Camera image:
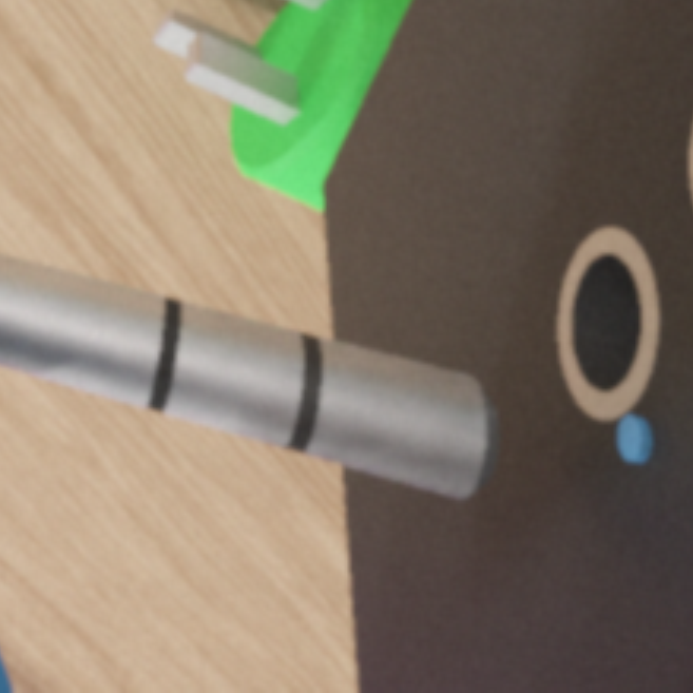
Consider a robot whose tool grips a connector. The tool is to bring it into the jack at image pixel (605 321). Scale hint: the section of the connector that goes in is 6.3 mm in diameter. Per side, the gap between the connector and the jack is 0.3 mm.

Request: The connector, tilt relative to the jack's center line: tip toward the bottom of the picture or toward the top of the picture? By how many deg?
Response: 1° down
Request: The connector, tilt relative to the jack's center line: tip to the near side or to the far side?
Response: near side
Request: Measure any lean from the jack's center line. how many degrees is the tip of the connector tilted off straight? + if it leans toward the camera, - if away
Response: +3°
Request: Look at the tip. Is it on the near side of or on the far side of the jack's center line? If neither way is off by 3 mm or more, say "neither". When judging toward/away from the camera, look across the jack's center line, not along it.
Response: far side
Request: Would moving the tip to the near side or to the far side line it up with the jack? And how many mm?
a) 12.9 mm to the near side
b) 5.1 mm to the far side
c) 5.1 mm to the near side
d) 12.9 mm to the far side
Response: c
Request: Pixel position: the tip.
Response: (483, 441)
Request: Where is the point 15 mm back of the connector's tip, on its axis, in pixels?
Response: (198, 363)
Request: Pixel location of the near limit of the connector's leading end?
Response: (498, 447)
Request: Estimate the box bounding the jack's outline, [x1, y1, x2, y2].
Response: [571, 253, 643, 392]
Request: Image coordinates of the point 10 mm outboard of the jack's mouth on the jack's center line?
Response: (396, 272)
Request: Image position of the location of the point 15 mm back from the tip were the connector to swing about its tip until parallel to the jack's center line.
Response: (199, 368)
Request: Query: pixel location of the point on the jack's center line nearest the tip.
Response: (537, 305)
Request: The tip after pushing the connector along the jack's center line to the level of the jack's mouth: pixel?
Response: (547, 458)
